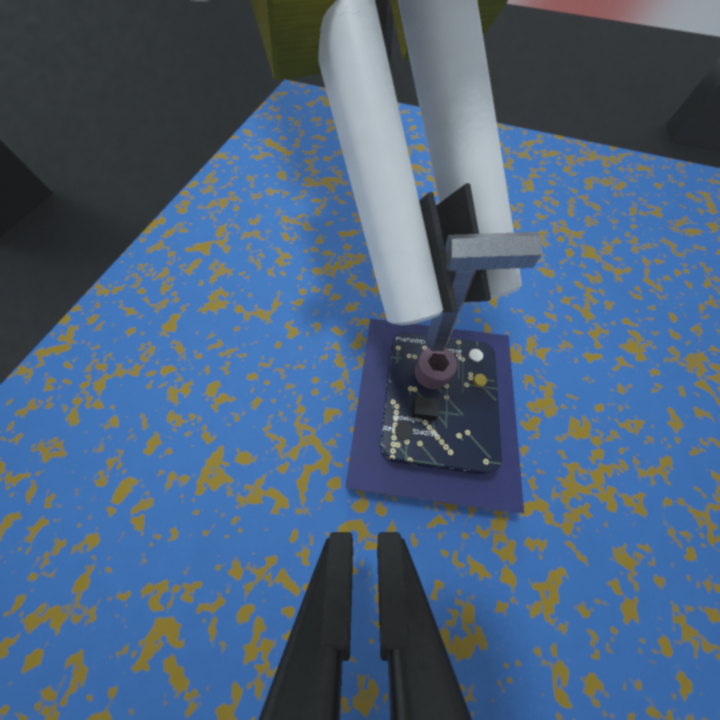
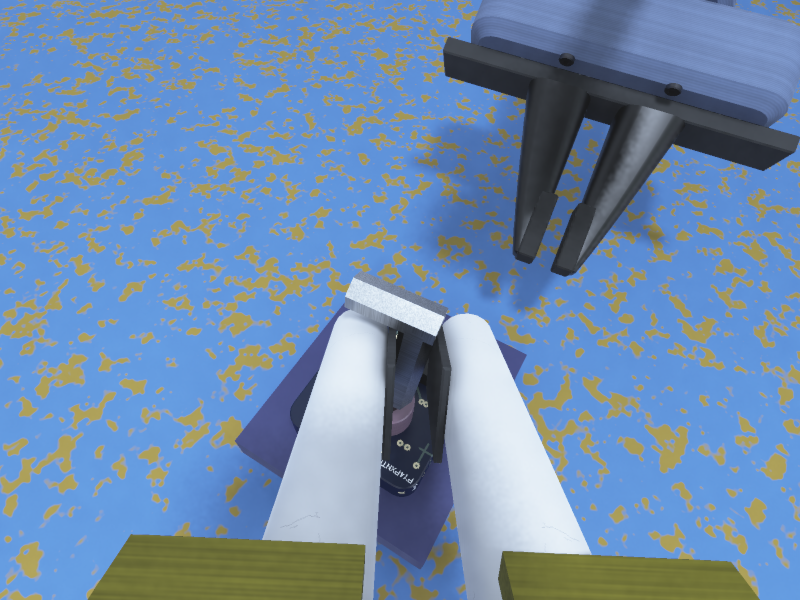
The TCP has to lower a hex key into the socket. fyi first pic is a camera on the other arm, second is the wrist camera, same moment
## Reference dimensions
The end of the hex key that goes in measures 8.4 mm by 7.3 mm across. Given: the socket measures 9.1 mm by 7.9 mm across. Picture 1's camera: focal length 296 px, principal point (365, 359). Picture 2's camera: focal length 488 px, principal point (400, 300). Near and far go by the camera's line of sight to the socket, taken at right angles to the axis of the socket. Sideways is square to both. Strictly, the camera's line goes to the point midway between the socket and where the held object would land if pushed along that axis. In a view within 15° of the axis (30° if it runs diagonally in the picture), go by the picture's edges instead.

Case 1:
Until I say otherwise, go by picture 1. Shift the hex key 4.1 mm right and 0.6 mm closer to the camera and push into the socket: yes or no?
No. Tilt the hex key's rear end 4 degrees right, pivoting on its tip. Twist it 7 degrees clockwise, as seen from its rear end. Then make that move, and slide it straight in.
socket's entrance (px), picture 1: (438, 362)
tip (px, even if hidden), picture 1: (436, 343)
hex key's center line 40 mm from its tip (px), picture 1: (461, 266)
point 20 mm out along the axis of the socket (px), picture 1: (452, 337)
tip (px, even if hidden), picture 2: (397, 396)
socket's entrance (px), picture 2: (389, 399)
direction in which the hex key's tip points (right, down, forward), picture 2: [-0.11, 0.52, 0.85]
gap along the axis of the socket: 10.9 mm
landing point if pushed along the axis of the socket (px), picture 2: (396, 410)
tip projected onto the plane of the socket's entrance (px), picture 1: (430, 356)
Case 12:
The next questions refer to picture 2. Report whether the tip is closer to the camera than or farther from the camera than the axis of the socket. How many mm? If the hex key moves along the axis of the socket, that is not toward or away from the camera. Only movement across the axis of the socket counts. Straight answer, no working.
closer, 3.5 mm
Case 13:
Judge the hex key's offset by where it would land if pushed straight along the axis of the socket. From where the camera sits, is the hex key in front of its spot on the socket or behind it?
in front
